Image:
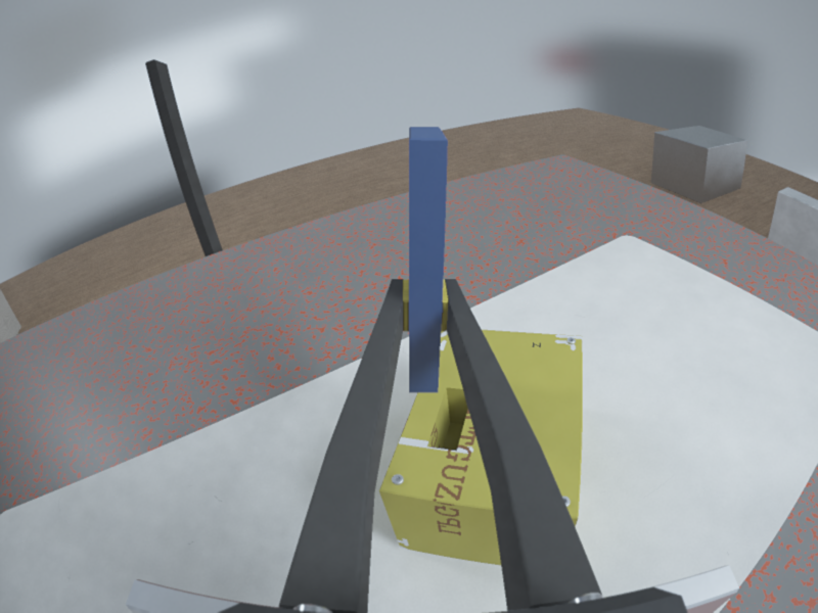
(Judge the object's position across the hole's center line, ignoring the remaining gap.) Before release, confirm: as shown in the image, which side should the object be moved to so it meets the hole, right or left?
Right
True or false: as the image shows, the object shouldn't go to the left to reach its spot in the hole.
True
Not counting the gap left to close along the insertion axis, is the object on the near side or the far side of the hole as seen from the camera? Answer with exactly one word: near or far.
far
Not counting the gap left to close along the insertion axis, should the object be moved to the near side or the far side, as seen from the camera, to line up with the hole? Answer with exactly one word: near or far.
near
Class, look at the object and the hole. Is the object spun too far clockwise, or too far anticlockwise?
anticlockwise
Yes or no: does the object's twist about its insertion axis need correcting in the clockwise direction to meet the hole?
Yes
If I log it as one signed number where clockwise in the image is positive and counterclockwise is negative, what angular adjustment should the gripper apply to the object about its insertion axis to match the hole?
17°
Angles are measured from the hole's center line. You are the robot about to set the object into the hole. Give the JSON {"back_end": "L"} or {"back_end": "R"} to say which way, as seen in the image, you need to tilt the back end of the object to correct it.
{"back_end": "L"}
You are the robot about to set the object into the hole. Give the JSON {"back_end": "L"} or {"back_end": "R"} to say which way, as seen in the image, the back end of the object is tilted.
{"back_end": "R"}
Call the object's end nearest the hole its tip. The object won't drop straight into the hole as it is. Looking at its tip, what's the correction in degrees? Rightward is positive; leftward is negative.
+8°
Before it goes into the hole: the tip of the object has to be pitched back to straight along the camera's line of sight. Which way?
Away from the lens
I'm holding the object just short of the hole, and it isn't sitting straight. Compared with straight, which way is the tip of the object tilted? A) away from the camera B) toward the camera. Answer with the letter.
B
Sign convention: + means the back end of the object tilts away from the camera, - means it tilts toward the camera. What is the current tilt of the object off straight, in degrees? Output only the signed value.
+5
